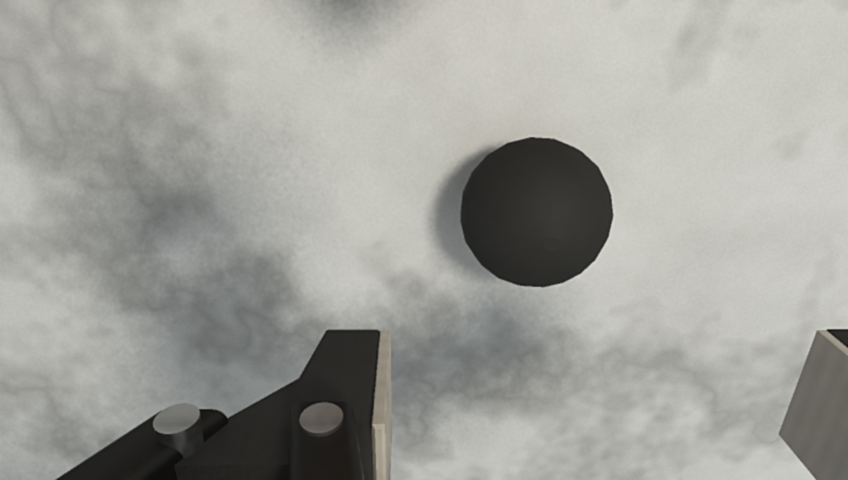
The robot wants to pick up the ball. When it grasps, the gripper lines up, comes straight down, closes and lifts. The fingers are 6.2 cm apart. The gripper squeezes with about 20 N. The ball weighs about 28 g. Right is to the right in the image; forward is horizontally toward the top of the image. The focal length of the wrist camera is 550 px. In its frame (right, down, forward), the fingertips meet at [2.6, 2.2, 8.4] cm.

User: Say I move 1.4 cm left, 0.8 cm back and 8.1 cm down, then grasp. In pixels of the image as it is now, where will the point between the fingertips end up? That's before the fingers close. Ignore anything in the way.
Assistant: [460, 224]

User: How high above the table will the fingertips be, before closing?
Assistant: 2.8 cm

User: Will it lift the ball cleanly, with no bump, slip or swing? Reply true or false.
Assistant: false
